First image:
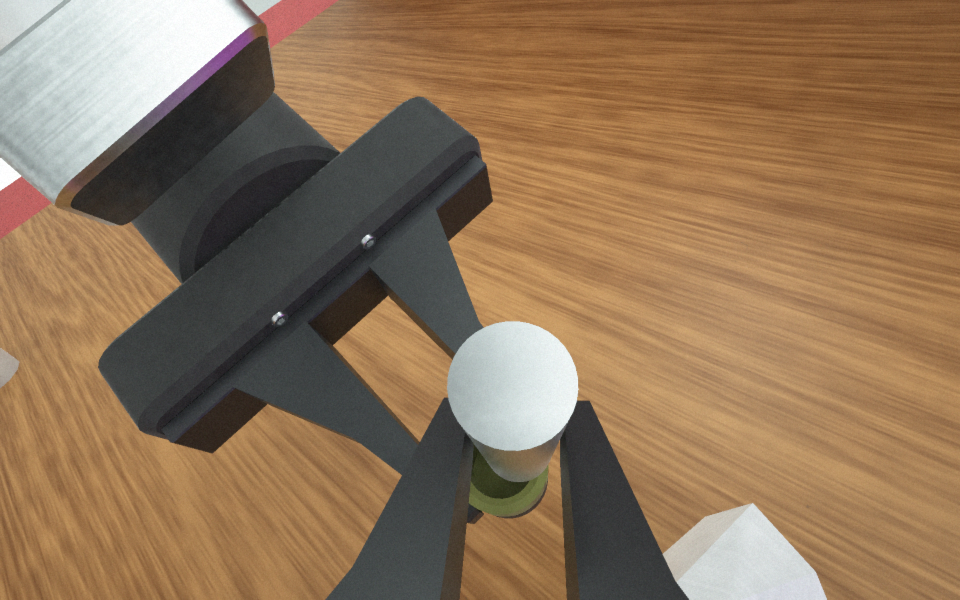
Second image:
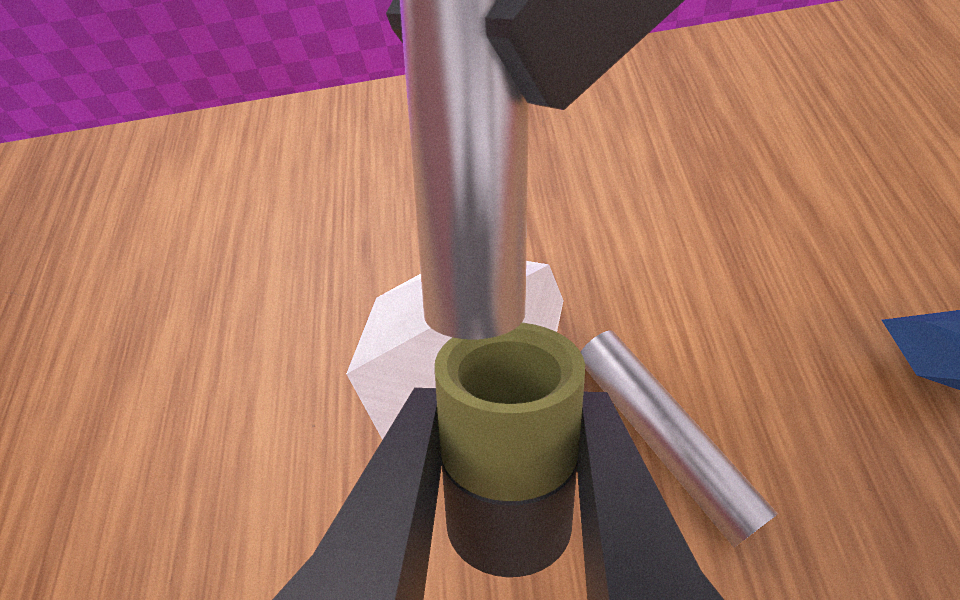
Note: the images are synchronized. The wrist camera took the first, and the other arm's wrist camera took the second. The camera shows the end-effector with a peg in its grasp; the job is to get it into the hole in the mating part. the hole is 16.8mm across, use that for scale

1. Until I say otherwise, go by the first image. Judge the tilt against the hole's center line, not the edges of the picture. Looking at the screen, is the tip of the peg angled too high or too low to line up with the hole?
Too high
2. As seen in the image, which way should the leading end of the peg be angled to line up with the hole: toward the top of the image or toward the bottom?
bottom
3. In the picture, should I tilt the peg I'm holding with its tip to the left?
No
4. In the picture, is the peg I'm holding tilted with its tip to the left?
Yes
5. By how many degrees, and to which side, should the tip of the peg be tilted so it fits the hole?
2° to the right
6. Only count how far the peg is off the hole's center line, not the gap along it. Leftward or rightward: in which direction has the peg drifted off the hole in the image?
Rightward
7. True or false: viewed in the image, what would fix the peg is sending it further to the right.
False
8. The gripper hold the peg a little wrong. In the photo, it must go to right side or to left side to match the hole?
Left side
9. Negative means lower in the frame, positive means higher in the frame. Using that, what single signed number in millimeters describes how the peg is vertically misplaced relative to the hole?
+2.6 mm
